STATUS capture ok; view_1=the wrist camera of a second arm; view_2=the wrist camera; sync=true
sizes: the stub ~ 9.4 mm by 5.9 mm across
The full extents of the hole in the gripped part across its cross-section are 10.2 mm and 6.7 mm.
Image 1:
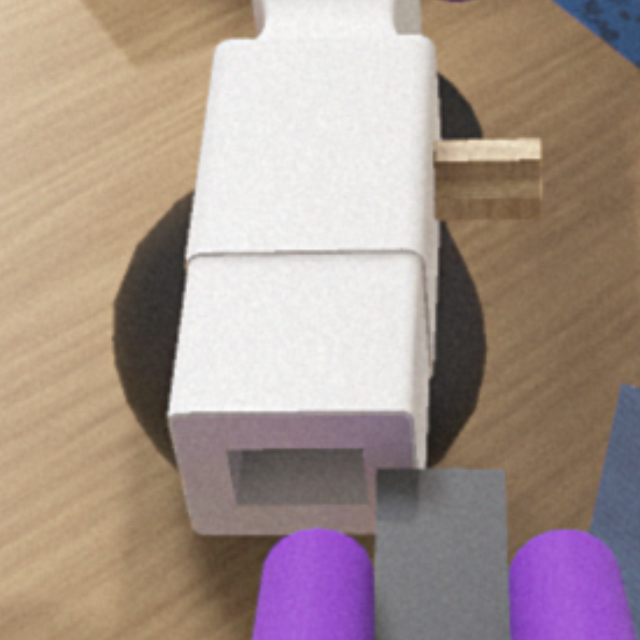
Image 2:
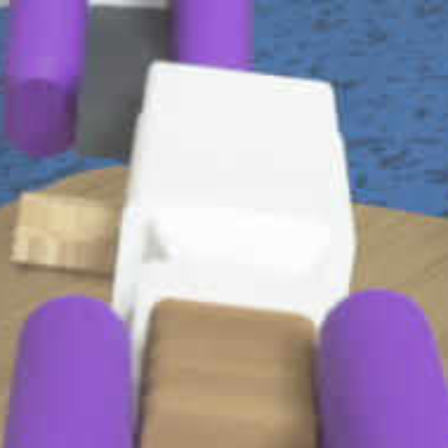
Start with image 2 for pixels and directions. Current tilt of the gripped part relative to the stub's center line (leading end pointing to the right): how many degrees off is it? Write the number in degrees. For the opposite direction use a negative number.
2
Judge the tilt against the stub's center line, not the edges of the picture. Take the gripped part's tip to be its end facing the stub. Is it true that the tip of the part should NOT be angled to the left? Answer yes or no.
no
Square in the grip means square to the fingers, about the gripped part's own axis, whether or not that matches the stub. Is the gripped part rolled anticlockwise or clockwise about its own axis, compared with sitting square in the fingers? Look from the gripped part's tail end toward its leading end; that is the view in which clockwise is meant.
clockwise
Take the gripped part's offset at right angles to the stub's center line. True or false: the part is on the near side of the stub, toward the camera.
False
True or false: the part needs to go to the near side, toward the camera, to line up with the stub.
True
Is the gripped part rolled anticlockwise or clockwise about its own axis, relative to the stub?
clockwise
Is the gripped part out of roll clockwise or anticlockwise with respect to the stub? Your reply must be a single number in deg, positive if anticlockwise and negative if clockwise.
-4
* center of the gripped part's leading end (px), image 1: (298, 477)
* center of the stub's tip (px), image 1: (439, 494)
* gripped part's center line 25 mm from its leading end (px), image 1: (319, 240)
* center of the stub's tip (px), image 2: (124, 131)
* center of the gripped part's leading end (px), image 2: (232, 142)
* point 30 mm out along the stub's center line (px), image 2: (118, 239)
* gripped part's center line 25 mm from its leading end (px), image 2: (230, 231)
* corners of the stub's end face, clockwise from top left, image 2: (78, 100), (173, 104), (170, 162), (75, 157)
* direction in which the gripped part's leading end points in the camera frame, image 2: [0.04, -0.37, 0.93]
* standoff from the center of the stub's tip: 1.6 mm
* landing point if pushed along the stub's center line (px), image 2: (231, 137)
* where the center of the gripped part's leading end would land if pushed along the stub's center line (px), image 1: (297, 493)
